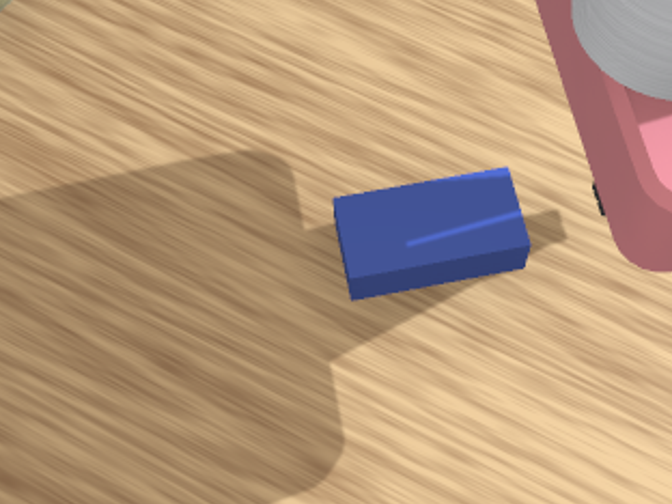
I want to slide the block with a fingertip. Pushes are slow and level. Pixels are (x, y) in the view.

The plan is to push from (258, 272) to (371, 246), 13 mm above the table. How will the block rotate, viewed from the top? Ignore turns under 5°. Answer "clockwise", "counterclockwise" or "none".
none
